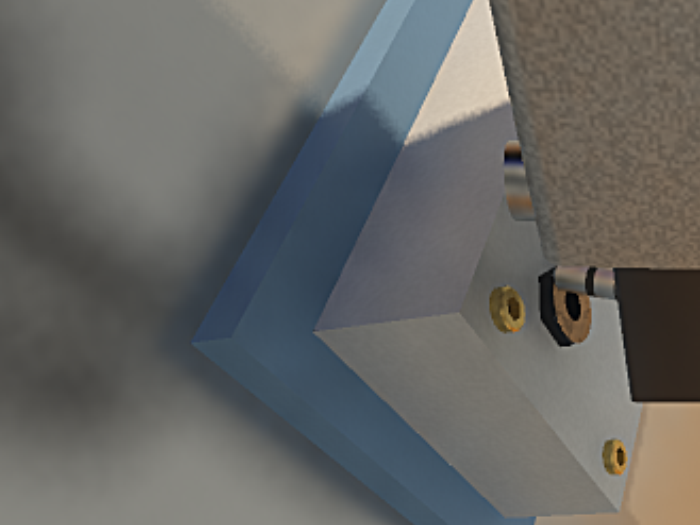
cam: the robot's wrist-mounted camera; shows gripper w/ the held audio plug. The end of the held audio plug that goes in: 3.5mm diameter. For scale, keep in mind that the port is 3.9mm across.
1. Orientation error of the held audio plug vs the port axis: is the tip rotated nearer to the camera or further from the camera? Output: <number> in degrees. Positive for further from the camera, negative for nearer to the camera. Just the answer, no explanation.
-2
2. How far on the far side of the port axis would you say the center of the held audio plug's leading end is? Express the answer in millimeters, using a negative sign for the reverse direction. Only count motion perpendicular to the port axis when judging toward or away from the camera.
-3.4
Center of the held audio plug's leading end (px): [557, 274]
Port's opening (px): [572, 304]
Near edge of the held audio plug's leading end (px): [552, 275]
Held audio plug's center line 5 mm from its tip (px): [597, 281]
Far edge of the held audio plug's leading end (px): [562, 274]
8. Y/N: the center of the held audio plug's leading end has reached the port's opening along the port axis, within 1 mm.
Yes
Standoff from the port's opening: 0.5 mm
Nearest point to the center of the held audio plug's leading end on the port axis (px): [576, 304]
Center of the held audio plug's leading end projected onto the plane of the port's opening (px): [553, 275]
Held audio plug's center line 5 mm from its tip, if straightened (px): [596, 269]
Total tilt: 16°
